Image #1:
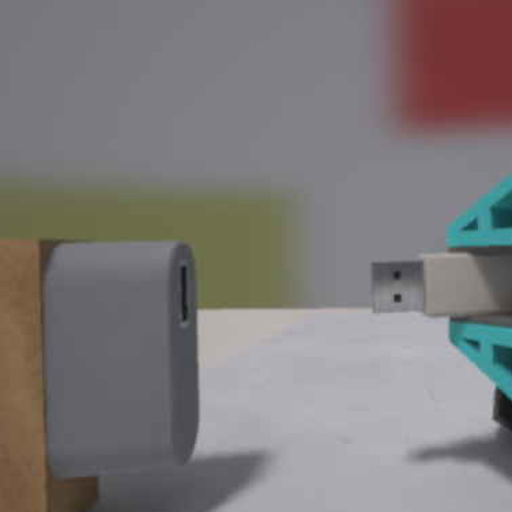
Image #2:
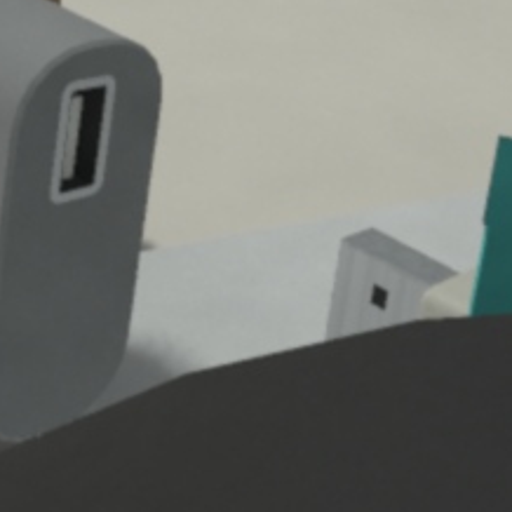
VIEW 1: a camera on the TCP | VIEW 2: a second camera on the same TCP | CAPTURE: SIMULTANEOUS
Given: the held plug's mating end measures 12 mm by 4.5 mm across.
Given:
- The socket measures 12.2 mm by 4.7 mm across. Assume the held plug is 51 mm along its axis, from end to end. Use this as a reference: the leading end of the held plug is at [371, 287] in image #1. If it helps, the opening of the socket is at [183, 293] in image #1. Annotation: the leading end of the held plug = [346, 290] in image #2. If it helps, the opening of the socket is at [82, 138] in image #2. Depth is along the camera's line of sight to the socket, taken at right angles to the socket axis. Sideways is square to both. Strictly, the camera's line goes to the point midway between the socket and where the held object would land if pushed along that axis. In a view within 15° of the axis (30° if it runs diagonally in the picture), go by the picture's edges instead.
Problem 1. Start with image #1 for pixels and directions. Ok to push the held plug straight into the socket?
Yes. It's lined up and straight, so slide it straight in.

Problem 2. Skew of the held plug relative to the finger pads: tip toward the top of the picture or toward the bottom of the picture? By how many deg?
0 deg
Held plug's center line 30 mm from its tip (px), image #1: [494, 282]
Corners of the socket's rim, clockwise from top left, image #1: [180, 265], [186, 265], [187, 319], [181, 323]
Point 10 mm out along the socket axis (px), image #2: [138, 171]
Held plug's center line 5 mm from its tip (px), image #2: [385, 313]
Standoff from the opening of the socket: 40.9 mm
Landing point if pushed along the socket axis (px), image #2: [82, 139]
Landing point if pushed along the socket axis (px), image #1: [183, 293]

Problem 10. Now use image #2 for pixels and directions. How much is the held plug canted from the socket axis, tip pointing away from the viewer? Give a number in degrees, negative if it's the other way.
0
